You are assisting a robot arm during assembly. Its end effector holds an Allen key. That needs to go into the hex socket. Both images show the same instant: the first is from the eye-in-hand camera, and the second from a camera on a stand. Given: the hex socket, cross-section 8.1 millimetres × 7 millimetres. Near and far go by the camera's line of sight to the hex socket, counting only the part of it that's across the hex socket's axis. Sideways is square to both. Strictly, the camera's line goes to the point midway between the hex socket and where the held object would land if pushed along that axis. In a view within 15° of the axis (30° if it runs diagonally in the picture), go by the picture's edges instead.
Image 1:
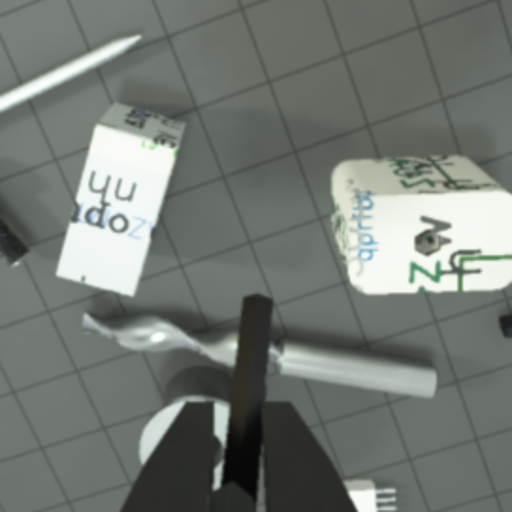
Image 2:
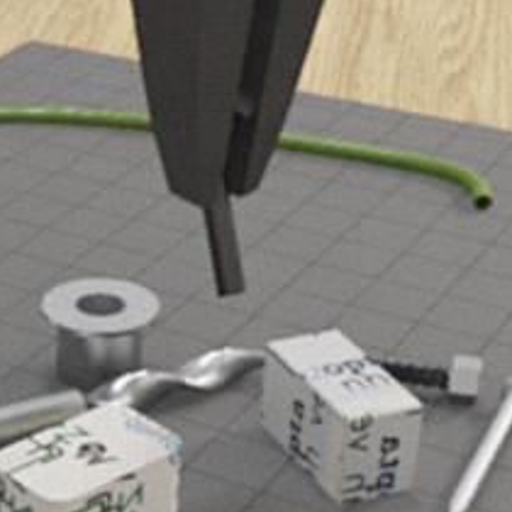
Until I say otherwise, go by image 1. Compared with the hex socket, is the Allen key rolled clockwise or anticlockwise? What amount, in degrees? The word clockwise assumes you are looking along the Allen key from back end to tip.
Clockwise, 2°

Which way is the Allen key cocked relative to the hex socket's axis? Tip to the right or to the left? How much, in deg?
Right, 16°

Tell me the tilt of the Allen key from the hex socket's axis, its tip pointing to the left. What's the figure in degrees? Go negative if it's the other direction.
-16

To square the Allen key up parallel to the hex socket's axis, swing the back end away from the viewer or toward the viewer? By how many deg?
Toward, 23°

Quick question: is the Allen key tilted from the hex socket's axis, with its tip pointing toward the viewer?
Yes

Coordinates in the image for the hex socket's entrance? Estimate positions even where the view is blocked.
(427,243)

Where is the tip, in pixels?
(258,301)

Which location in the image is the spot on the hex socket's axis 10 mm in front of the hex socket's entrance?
(439,260)

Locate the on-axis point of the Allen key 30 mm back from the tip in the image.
(243,445)

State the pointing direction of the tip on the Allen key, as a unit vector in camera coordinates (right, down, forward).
[0.13, -0.63, 0.77]

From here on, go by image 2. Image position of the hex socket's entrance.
(92,449)

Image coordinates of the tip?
(232,295)

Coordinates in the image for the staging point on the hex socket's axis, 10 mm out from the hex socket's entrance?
(93,414)

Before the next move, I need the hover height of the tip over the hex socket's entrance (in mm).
28 mm

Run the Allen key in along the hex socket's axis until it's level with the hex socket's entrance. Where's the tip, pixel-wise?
(224,392)

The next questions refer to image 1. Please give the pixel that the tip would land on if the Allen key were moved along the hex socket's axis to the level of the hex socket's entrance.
(254,244)

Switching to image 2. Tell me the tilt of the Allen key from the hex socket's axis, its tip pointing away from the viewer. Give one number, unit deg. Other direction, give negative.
-25

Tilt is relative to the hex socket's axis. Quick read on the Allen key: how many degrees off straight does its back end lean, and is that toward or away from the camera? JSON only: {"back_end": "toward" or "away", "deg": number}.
{"back_end": "away", "deg": 25}
